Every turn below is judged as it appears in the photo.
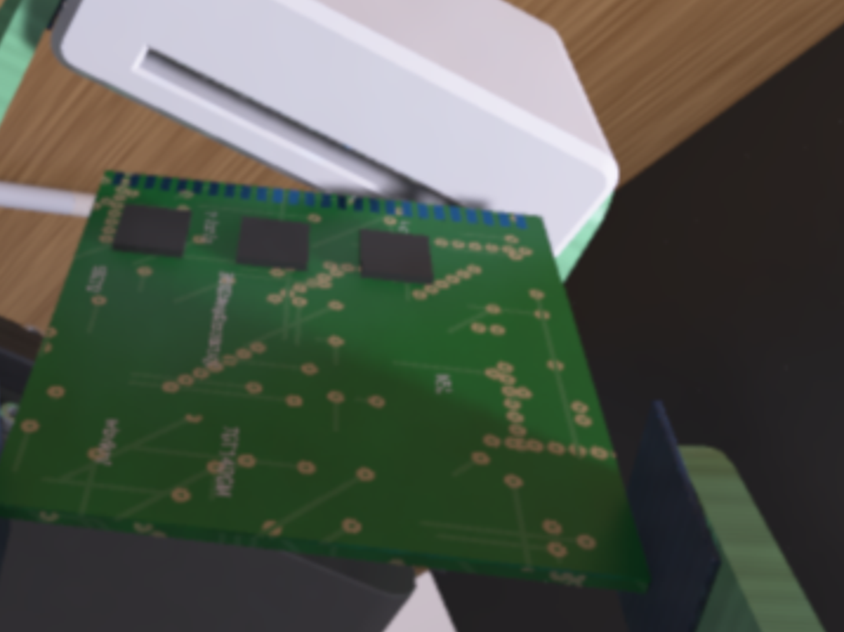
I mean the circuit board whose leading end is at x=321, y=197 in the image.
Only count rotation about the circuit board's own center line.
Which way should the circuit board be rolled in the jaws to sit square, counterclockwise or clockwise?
Counterclockwise

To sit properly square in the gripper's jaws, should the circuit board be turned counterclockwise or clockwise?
Counterclockwise
